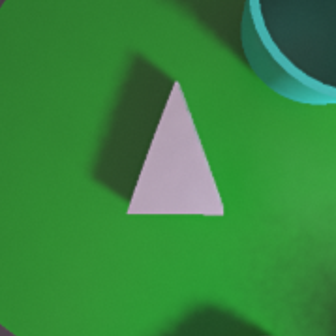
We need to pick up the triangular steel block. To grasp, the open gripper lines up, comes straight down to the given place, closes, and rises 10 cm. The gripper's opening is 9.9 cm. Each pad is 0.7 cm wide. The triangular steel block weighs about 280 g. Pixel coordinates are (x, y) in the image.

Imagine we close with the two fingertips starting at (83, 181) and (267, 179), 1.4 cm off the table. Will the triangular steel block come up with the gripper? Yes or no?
Yes
